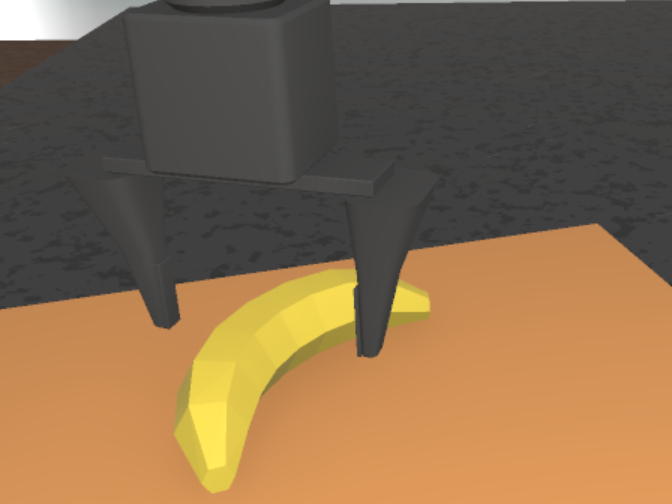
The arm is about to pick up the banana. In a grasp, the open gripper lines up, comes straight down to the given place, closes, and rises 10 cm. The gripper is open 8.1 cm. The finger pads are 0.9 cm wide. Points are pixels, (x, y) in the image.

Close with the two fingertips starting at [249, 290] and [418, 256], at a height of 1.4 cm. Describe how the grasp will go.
The fingers miss it, and close on air.
